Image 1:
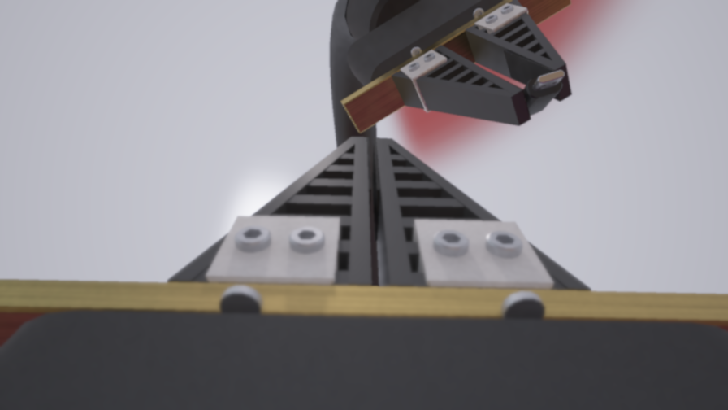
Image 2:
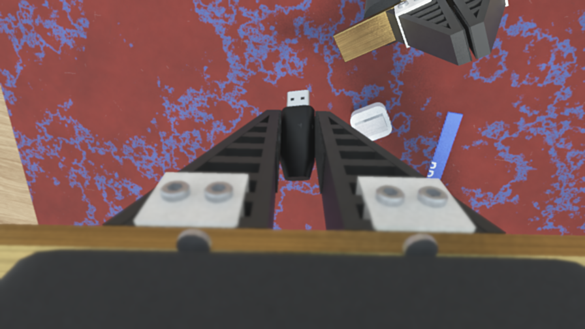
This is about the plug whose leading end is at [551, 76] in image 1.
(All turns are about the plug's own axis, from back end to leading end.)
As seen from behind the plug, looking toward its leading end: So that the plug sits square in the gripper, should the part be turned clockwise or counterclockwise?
clockwise
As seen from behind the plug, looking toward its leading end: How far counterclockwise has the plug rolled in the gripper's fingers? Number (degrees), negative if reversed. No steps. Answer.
15
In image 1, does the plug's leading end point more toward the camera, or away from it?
toward
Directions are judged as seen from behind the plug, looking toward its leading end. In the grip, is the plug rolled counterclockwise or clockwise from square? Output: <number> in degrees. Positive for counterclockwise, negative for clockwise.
15
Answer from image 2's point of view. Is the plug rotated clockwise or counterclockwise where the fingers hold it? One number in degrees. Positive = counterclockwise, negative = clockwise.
15
